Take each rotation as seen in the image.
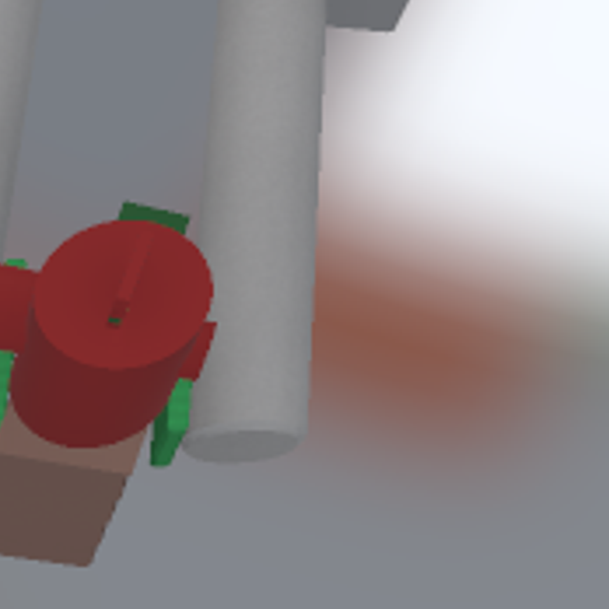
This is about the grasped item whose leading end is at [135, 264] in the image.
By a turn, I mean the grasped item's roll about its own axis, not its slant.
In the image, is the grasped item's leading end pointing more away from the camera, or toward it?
Toward
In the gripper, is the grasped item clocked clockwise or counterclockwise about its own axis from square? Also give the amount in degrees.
12° clockwise
